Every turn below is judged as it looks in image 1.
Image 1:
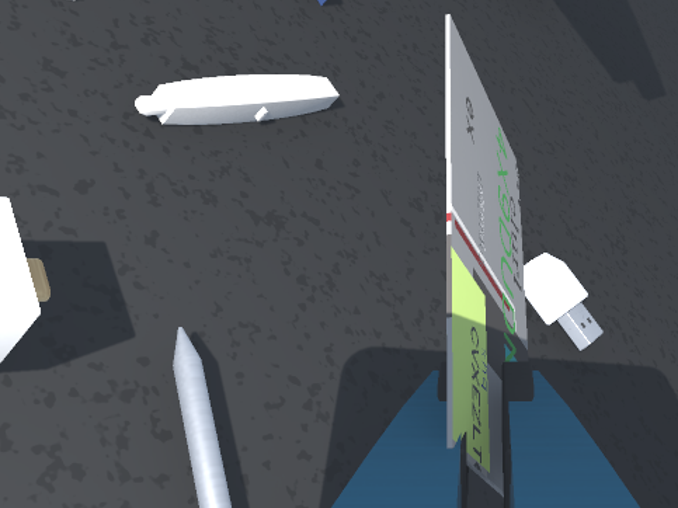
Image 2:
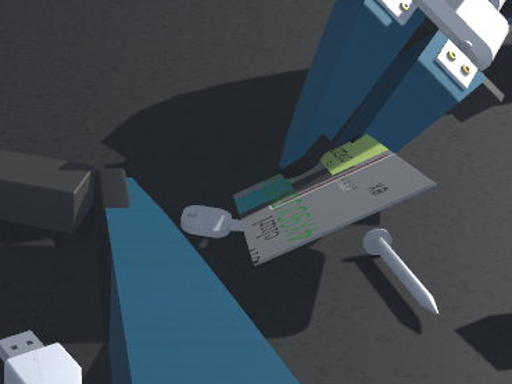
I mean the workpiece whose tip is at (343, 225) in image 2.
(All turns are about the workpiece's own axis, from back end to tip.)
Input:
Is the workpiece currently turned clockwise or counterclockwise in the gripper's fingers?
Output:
counterclockwise
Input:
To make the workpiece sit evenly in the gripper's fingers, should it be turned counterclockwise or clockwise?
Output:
clockwise
